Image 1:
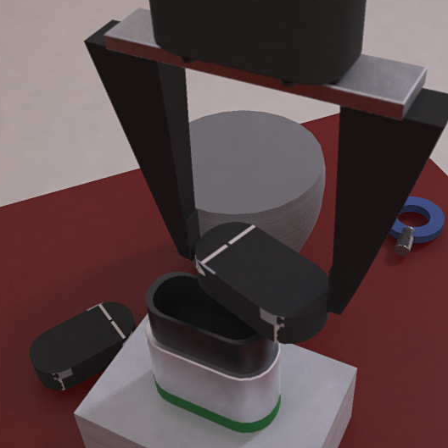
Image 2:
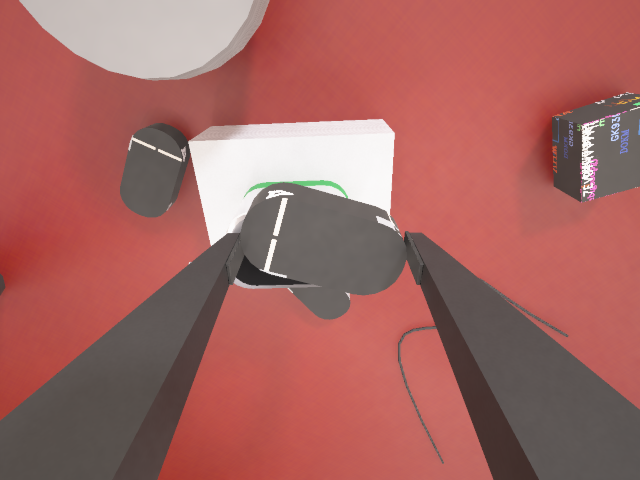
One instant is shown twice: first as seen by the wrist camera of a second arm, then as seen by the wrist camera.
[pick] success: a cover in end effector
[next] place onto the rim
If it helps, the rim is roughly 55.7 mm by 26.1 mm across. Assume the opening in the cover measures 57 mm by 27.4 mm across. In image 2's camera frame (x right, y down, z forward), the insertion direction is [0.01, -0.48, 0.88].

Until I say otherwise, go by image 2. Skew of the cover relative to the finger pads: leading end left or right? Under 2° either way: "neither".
neither

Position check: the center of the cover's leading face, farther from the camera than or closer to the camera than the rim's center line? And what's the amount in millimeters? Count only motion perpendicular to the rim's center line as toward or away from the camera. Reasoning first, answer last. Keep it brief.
Image 2: leading end at (324, 230), rim at (286, 262)
Image 1: leading end at (261, 293), rim at (208, 306)
Let g be the gap along the axis, d the offset away from image 2's camera, and s the offset to the right in image 2
s ≈ 14.5 mm
In image 2 it looks -15.6 mm out along the axis: 0.54 g + 0.84 d - 0.08 s = -15.6
In image 1 it looks 3.0 mm out along the axis: 0.65 g - 0.57 d - 0.5 s = 3.0
Solving: g = 0.4 mm, d = -17.5 mm
Answer: Closer, 17.5 mm

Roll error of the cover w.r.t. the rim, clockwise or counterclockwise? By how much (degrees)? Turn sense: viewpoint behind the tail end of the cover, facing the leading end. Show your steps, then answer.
Across its leading end, its midline runs from (250, 210) to (394, 248)
Matched to the rim, that would run from (249, 232) to (400, 227)
So it's rolled about 19° clockwise
Answer: Clockwise, 19°

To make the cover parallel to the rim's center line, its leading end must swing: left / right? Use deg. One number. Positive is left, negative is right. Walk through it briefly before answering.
Leading end at (324, 230)
10 mm back along its center line: (324, 241)
If it were straight, that would be at (324, 242)
The difference has a component of 0.0 px right
At about 2.63 px/mm, that's 0.0 / 2.63 = 0.0 mm
Its tail end leans asin(0.0 / 10) = 0° that way
Answer: 0

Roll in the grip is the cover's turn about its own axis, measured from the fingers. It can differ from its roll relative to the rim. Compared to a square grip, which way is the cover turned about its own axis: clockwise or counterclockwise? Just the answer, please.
Clockwise
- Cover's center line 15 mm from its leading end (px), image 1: (260, 268)
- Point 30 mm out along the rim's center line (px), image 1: (202, 255)
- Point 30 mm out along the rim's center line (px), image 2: (278, 308)
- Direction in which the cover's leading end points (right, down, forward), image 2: [0.01, -0.47, 0.88]
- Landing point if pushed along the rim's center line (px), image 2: (324, 229)
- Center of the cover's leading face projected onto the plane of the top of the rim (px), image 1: (261, 293)
